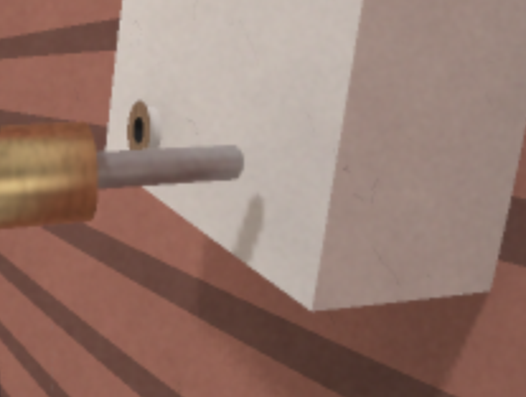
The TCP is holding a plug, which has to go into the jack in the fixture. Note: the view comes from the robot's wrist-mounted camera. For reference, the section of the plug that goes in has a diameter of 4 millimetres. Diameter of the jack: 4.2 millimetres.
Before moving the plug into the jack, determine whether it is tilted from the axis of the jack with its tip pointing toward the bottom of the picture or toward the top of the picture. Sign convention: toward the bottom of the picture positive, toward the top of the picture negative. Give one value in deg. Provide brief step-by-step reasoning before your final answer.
Tip at (239, 161)
20 mm back along its center line: (67, 172)
If it were straight, that would be at (71, 161)
The difference has a component of 12.0 px toward the bottom of the picture
At about 9.58 px/mm, that's 12.0 / 9.58 = 1.3 mm
Its back end leans asin(1.3 / 20) = 4° that way, so its tip points toward the top of the picture
=> -4
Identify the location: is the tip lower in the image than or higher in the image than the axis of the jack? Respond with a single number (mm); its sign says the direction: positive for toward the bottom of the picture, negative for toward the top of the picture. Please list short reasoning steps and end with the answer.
Tip at (239, 161), jack at (138, 130)
Gap along the axis ≈ 2.2 mm
Pushed straight in, it lands at (255, 162)
Its miss has a component of 29.2 px toward the bottom of the picture
Scale that way ≈ 7.51 px/mm
Offset = 29.2 / 7.51 = 3.9 mm
=> +3.9
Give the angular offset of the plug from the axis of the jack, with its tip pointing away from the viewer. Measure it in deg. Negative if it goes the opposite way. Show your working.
If it were straight, the plug would be seen about 61° from end-on
It's seen about 66° from end-on
Its back end leans 66 - 61 = 5° away from the viewer, so its tip points toward the viewer
=> -5
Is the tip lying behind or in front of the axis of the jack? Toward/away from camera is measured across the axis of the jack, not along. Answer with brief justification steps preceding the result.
Tip at (239, 161), jack at (138, 130)
Gap along the axis ≈ 2.2 mm
Pushed straight in, it lands at (255, 162)
Its miss has a component of 115.5 px toward the viewer
Scale that way ≈ 3.27 px/mm
Offset = 115.5 / 3.27 = 35.3 mm
=> In front
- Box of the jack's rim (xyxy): [133, 116, 144, 144]
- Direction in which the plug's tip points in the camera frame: [0.87, -0.08, 0.49]
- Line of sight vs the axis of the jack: 67°
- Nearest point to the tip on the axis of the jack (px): (125, 130)
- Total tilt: 6°
